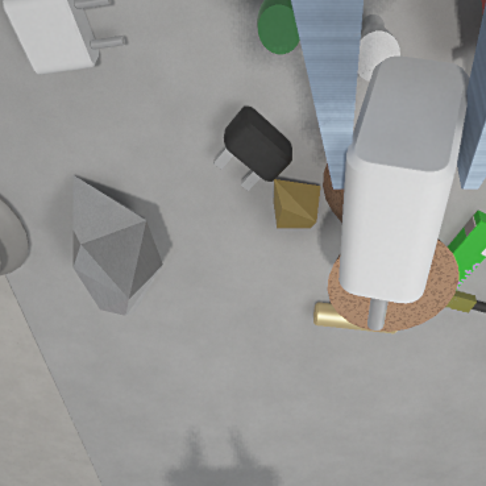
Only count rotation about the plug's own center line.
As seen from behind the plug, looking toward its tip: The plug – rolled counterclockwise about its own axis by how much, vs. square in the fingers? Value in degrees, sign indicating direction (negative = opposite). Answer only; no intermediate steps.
-13
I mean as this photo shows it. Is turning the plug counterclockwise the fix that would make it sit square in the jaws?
Yes
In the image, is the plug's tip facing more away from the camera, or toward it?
Away
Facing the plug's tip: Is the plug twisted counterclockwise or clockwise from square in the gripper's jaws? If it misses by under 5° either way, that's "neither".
Counterclockwise
